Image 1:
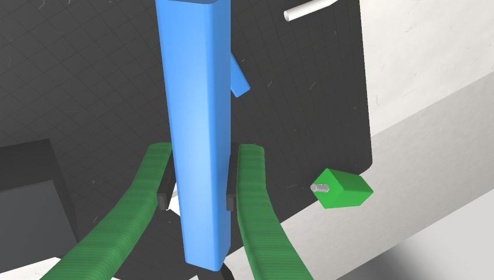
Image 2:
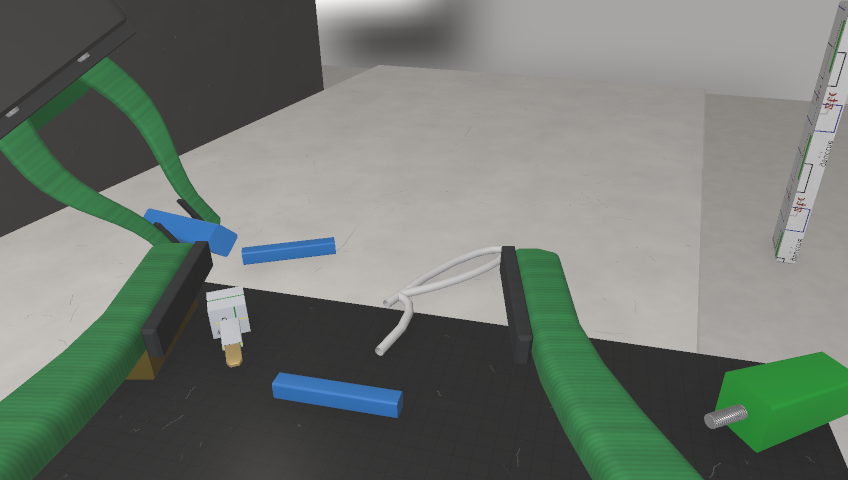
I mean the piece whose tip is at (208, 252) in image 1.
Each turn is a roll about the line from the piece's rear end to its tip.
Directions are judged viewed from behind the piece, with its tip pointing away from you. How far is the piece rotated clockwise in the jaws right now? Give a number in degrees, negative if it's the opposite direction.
+17

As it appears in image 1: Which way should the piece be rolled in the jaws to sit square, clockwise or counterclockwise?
Counterclockwise

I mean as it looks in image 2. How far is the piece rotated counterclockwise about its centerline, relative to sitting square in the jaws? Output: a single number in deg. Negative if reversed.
+17
